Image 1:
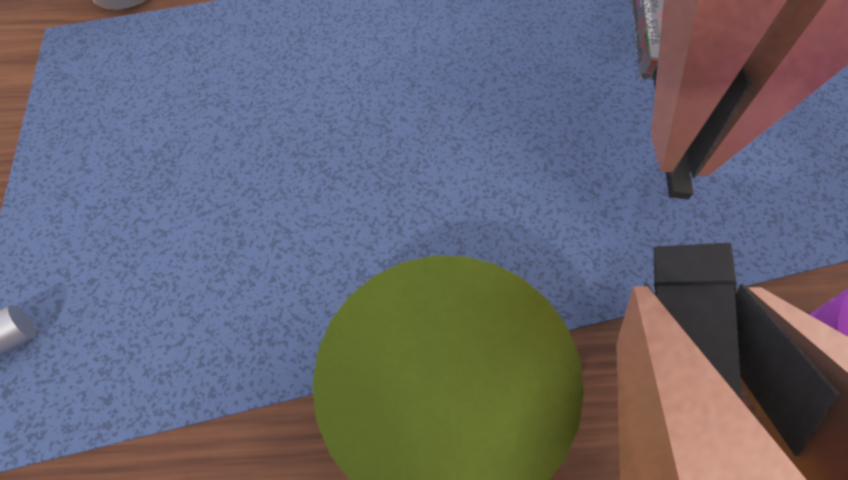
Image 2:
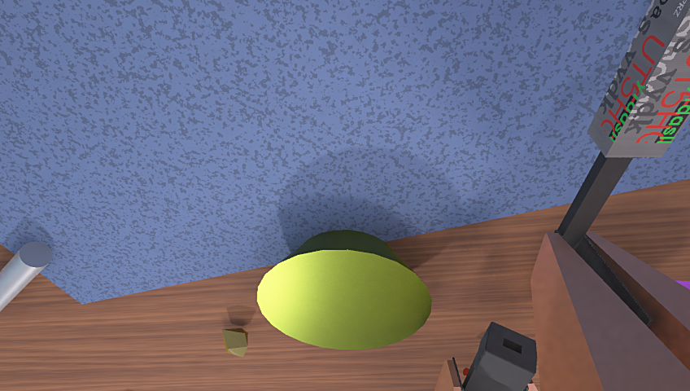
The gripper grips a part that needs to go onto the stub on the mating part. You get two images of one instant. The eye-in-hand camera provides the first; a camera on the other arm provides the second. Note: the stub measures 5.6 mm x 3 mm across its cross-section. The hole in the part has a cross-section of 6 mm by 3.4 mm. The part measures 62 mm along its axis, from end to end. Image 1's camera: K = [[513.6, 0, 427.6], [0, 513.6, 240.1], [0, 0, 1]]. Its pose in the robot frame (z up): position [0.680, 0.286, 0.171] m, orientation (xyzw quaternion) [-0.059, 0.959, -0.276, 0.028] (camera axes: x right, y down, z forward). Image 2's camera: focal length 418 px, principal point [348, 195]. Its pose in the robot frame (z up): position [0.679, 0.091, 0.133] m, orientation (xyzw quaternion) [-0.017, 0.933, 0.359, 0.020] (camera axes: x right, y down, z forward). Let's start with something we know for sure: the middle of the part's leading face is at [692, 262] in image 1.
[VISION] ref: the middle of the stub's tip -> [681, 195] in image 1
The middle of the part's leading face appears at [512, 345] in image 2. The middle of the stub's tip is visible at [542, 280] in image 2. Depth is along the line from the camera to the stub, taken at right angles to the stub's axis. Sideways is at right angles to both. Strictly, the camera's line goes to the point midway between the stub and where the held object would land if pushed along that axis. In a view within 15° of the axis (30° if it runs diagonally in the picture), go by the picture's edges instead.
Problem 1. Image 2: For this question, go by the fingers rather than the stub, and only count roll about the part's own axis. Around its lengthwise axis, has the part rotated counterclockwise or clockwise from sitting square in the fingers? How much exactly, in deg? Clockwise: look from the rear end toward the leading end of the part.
24 degrees counterclockwise
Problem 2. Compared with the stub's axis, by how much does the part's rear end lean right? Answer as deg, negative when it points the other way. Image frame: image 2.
-1
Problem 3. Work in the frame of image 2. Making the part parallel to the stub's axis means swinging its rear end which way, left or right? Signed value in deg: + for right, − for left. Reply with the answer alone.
1
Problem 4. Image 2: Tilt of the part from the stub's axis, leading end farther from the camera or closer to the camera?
Farther
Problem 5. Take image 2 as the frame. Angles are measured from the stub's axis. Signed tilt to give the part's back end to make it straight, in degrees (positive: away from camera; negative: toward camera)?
+12°
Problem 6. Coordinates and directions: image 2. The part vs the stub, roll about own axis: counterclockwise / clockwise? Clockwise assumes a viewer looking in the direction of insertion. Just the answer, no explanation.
Counterclockwise
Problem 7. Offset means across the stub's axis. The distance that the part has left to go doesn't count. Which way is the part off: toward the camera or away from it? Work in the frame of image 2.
Toward the camera, 8.4 mm.
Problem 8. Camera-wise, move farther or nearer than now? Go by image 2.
Farther
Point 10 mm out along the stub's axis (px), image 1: [685, 226]
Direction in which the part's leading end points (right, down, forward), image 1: [0.26, -0.75, 0.61]
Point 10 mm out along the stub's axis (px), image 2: [531, 298]
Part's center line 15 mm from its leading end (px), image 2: [496, 371]
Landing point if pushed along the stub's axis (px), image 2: [538, 303]
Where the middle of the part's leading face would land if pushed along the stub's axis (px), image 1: [680, 177]
